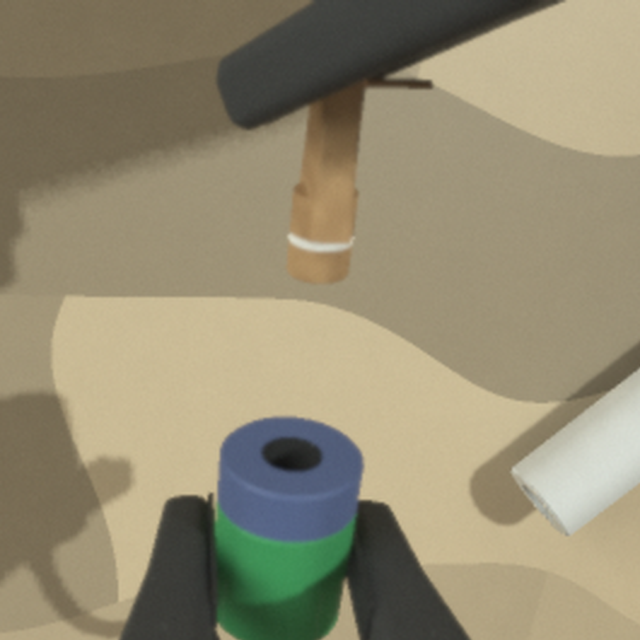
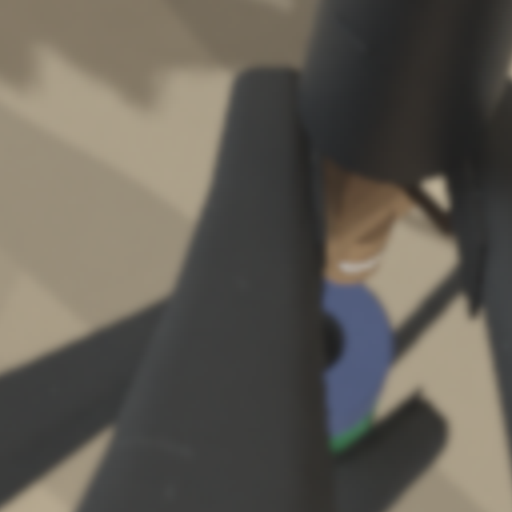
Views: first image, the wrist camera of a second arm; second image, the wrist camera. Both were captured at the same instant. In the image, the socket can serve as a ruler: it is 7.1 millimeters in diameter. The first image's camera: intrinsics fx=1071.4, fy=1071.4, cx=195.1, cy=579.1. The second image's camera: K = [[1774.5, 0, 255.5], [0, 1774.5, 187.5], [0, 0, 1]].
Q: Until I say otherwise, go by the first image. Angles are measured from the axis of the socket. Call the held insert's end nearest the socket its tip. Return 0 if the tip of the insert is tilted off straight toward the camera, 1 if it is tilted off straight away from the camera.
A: 0
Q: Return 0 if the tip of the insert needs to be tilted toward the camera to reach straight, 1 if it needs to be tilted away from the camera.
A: 1
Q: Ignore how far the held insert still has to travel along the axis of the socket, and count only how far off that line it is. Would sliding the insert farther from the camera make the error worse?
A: Yes
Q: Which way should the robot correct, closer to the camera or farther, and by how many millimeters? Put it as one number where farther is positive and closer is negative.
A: -1.6 mm
